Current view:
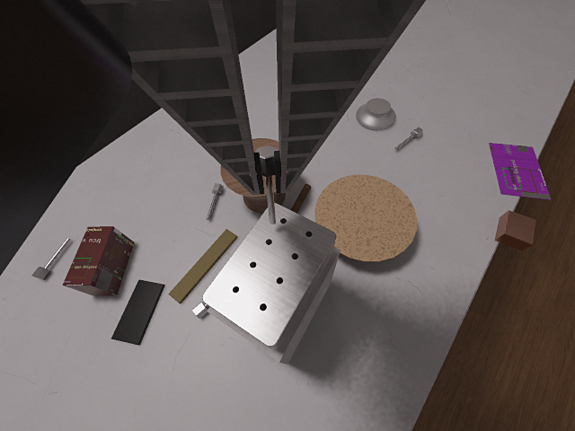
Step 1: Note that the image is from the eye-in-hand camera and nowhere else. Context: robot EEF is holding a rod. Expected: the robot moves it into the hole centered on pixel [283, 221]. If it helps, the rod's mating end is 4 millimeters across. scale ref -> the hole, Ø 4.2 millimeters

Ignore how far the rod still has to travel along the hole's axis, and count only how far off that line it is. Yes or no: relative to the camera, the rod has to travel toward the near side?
No
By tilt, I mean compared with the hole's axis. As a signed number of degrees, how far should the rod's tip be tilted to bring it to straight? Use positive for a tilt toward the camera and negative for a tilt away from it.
-17°
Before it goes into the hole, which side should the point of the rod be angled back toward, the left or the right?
It should be angled back toward the right.
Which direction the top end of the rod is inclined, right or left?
It is inclined to the right.
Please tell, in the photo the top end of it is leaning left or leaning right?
right
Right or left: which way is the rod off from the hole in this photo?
It's off to the left.
